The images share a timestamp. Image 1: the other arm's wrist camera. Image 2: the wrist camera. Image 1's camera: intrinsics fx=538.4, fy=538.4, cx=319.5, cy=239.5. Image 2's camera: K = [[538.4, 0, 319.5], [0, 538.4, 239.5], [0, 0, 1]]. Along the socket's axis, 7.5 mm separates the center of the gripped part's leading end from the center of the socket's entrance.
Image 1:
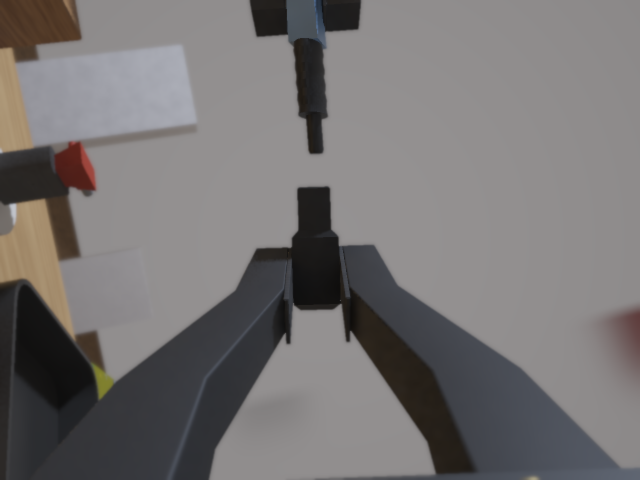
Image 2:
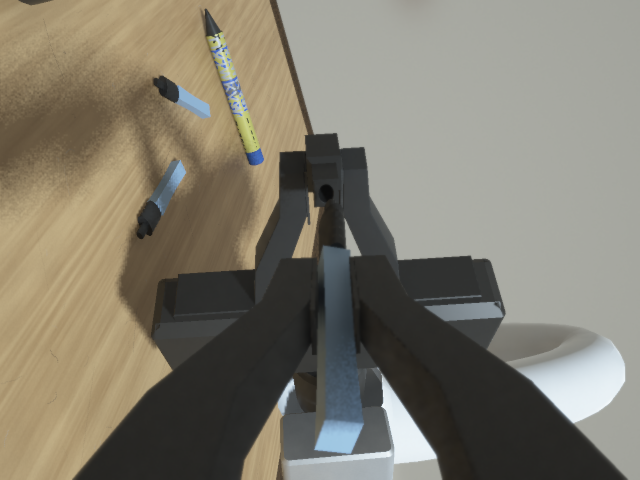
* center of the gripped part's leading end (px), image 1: (316, 153)
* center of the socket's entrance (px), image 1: (313, 187)
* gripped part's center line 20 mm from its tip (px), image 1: (309, 63)
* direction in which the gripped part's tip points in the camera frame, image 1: [0.08, 0.99, 0.08]
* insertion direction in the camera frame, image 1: [0.03, 1.00, 0.06]
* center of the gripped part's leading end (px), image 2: (330, 205)
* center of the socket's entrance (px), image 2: (326, 193)
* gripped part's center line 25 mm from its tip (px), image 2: (332, 266)
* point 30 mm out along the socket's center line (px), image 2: (333, 261)
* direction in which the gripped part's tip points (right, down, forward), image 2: [0.00, -0.62, 0.79]
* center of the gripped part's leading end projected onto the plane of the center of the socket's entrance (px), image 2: (329, 191)
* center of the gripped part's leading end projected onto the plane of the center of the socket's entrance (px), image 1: (317, 187)
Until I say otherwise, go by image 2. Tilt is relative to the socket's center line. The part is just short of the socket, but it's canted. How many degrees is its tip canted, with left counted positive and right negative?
-2.6°
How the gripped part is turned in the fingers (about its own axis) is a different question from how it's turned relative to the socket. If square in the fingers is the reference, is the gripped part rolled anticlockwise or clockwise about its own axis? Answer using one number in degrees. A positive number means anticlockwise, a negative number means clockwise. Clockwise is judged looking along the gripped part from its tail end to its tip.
-13.8
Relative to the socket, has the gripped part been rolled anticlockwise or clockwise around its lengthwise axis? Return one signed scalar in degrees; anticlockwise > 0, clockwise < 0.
-13.8
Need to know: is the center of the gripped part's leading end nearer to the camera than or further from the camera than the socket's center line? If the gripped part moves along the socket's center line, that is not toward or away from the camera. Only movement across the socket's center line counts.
nearer
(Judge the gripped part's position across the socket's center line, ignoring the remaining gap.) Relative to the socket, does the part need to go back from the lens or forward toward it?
Back from the lens, 1 mm.
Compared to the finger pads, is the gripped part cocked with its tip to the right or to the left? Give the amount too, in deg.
0.0°
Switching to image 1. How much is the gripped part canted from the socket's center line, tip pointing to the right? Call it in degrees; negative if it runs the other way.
2.6
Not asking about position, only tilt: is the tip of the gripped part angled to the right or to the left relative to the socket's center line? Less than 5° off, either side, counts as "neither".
neither
